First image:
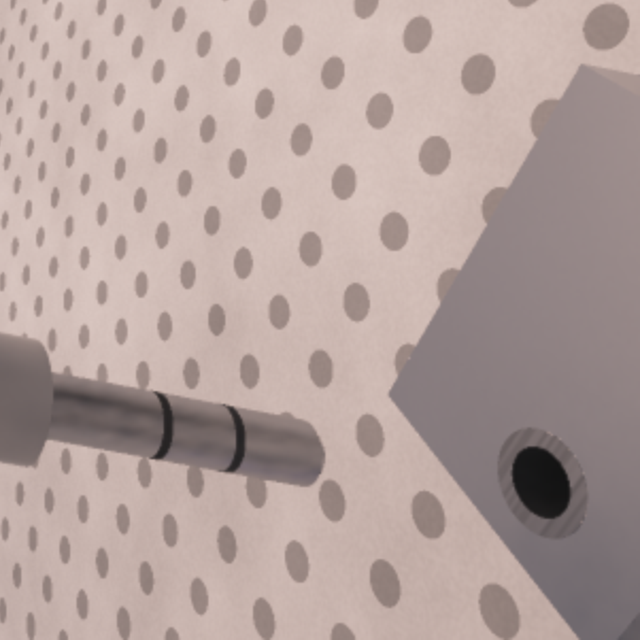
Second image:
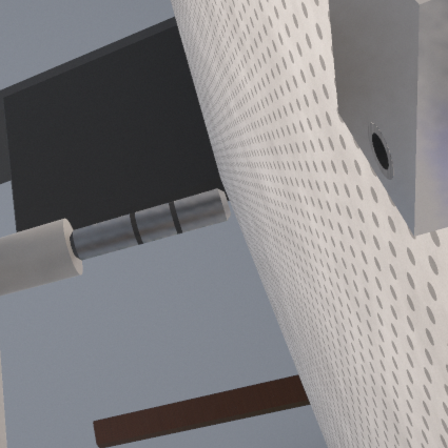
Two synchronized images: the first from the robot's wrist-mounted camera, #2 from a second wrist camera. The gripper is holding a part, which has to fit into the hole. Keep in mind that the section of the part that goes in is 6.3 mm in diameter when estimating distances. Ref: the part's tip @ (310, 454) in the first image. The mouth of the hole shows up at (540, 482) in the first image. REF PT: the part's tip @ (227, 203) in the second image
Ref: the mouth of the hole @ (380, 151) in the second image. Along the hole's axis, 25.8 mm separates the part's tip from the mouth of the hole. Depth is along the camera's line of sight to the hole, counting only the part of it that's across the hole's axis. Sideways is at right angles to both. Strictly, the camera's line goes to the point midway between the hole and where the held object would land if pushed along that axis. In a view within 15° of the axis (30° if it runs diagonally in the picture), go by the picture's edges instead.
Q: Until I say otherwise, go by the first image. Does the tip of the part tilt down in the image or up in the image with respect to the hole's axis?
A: Down
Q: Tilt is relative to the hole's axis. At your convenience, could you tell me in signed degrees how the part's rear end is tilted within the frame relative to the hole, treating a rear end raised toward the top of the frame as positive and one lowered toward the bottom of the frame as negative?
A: +2°
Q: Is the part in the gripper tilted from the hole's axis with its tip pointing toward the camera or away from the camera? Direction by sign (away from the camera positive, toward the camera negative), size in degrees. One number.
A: -1
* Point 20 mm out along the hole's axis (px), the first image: (365, 456)
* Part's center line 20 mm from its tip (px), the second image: (121, 232)
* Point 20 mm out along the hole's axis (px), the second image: (259, 190)
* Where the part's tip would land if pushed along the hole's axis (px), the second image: (380, 154)
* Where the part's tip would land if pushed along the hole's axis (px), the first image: (538, 487)
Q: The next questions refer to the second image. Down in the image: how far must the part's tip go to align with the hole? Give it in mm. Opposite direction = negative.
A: -1
